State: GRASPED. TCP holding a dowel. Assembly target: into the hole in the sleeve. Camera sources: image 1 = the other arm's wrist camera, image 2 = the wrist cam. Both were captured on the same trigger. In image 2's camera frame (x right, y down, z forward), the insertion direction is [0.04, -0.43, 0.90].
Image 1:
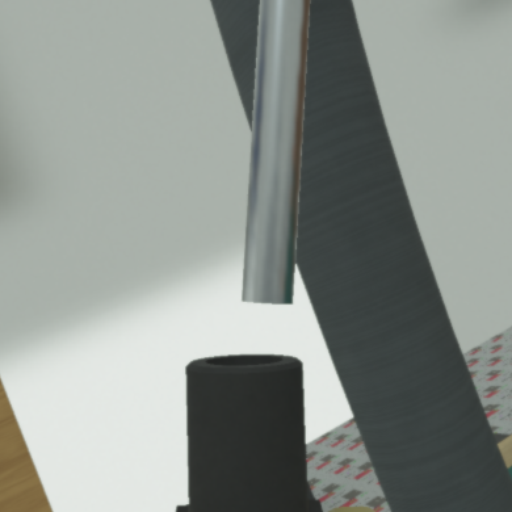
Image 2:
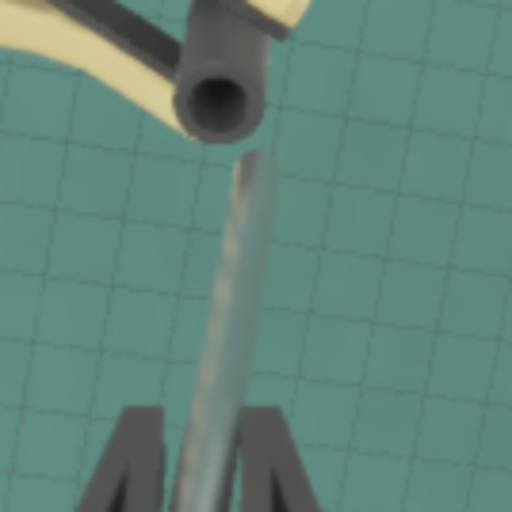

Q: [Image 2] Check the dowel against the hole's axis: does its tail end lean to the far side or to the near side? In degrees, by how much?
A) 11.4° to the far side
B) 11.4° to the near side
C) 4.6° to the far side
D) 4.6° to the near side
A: C

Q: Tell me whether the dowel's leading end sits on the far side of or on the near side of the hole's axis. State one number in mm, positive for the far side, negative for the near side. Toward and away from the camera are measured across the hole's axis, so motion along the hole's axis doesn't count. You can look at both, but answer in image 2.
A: +5.3

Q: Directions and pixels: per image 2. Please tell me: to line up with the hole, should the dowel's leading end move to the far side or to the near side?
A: near side

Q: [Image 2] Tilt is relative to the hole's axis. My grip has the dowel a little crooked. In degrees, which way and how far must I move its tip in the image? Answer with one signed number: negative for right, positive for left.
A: 2.6°

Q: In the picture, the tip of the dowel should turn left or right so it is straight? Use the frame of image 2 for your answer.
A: left
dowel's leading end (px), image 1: (267, 302)
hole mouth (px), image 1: (244, 360)
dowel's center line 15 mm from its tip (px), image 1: (275, 154)
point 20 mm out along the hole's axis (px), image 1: (237, 138)
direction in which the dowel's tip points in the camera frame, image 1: [-0.06, 1.00, -0.08]
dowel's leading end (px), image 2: (258, 170)
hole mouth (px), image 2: (218, 104)
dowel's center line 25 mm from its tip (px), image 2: (236, 295)
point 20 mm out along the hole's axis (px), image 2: (207, 184)
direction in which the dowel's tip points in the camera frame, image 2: [0.10, -0.50, 0.86]
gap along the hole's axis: 4.7 mm
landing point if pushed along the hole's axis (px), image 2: (259, 152)
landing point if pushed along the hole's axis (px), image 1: (268, 350)
